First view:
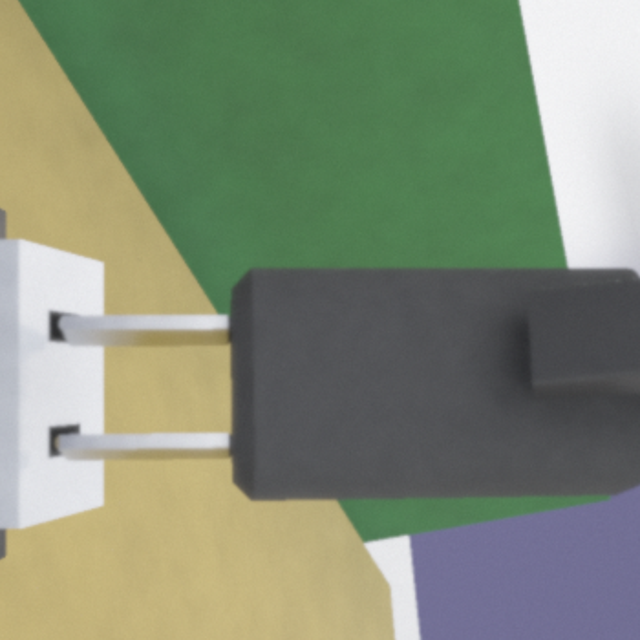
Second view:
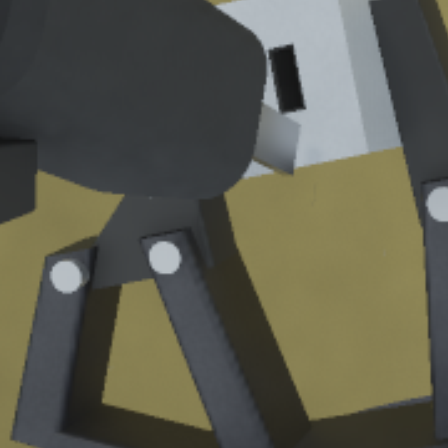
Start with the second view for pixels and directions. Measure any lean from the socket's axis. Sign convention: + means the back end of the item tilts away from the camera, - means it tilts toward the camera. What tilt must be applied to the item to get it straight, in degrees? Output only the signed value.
-2.2
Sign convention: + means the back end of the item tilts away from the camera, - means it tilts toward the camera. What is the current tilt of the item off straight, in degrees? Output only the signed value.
+2.2
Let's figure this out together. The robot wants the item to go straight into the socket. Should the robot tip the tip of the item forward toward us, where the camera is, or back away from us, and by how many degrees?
Back away from us, 2.2 degrees.
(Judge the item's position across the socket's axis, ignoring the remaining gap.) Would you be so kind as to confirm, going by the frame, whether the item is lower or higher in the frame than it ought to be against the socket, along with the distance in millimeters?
Lower, 7 mm
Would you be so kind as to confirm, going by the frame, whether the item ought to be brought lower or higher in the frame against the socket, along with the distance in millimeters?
Higher, 7 mm
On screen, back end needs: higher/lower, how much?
Lower, 16.7°
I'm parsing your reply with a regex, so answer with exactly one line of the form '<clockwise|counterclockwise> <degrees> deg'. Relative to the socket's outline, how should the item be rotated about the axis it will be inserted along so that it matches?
counterclockwise 14.5 deg
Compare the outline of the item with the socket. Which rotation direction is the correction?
Counterclockwise
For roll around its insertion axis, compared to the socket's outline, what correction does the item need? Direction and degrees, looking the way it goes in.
Counterclockwise 14.5°
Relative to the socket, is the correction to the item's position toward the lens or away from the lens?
Away from the lens
